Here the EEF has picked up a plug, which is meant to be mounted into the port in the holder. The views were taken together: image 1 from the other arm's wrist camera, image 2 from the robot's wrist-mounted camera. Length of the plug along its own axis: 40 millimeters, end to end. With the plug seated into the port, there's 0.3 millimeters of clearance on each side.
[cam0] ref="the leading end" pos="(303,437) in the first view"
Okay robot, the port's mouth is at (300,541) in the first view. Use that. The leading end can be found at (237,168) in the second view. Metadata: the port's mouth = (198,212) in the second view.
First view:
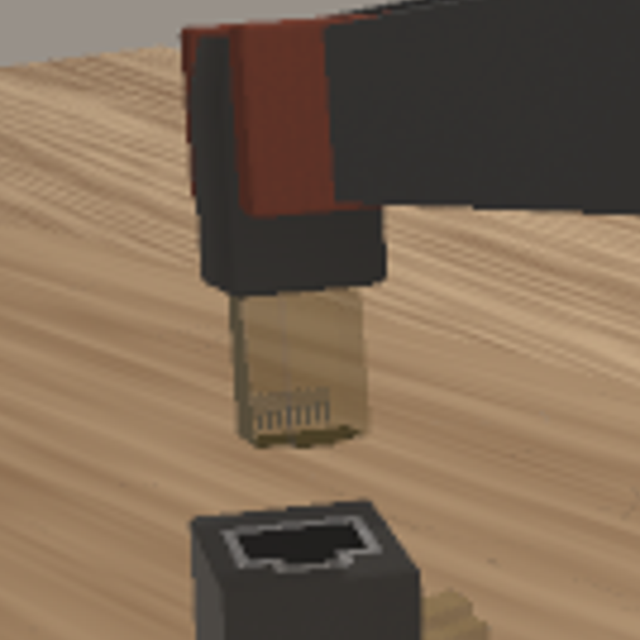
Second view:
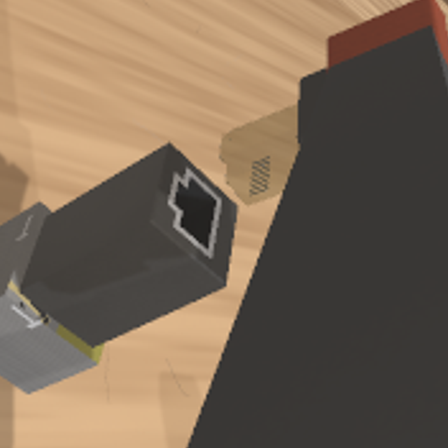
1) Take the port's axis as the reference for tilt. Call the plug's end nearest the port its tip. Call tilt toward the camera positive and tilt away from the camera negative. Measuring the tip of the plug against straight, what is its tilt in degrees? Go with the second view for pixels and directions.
+4.4°
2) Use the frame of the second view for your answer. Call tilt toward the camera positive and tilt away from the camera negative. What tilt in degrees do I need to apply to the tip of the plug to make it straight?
-4.4°
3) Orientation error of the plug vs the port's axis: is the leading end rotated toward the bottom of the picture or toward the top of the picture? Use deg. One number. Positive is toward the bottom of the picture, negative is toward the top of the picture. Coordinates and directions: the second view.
-7.4
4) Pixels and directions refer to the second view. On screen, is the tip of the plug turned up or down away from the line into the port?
up
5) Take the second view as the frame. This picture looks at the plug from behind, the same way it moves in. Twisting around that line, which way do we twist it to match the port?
Clockwise.
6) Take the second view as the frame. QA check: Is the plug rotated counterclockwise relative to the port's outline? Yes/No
Yes
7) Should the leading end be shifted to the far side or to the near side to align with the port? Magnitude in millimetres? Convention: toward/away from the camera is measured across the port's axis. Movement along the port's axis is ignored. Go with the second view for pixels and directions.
2.1 mm to the far side
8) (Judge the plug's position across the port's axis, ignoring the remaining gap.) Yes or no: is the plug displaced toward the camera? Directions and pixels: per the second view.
Yes
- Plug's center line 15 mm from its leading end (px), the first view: (293,284)
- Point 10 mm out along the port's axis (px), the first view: (296,446)
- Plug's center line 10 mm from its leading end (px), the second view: (290,147)
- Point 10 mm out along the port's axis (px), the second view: (242,188)
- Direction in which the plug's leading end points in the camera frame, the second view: [-0.88, 0.37, 0.29]
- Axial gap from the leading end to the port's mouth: 12.3 mm
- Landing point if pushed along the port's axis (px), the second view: (183,198)
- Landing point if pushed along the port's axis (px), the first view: (308,556)
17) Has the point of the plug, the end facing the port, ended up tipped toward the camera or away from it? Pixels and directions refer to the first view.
Toward the camera
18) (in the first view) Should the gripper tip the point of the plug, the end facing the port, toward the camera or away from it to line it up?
Away from it
